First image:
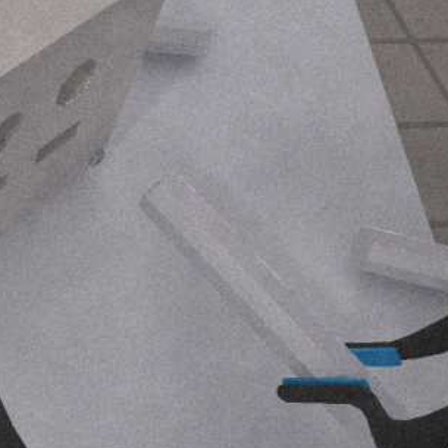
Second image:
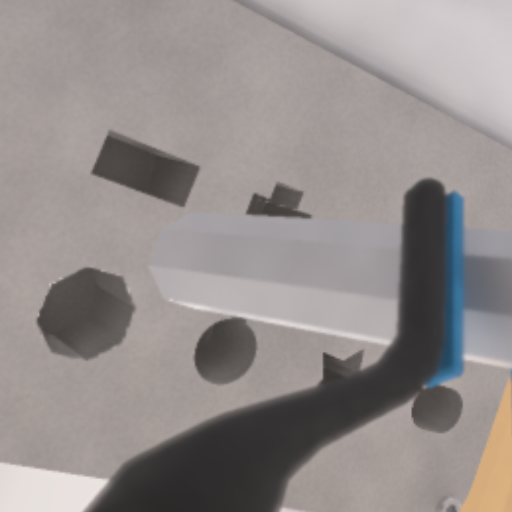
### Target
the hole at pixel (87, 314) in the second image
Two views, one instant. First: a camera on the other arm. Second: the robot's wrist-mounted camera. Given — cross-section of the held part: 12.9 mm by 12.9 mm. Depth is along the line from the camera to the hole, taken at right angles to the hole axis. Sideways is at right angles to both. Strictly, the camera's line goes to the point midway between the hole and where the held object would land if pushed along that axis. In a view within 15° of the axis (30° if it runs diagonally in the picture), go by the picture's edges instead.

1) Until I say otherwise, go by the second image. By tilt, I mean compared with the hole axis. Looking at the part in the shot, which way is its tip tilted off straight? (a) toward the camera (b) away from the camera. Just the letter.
a
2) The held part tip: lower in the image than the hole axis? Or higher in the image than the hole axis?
higher
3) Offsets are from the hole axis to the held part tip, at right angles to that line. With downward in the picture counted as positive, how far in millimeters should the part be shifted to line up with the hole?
+14.4 mm
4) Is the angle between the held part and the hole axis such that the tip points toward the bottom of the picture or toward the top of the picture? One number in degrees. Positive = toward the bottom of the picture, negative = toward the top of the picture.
8
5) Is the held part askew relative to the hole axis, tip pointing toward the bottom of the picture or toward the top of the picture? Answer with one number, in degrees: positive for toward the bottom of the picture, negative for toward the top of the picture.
8
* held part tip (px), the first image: (156, 187)
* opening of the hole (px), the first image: (77, 82)
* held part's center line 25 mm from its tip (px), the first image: (226, 261)
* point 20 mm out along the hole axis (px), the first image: (136, 128)
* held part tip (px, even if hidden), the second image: (191, 259)
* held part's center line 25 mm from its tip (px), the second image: (293, 272)
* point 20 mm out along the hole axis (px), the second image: (132, 343)
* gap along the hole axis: 0.0308 m
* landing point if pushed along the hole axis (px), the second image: (115, 227)
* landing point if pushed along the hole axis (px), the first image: (68, 116)
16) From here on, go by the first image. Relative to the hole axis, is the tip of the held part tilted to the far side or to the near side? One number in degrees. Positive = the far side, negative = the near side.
-4
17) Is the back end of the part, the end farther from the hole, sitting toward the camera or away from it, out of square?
Away from it
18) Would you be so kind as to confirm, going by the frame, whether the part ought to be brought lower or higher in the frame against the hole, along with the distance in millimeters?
Higher, 8.5 mm
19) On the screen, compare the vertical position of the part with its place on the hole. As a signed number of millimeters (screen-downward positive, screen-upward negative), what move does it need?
-8.5 mm
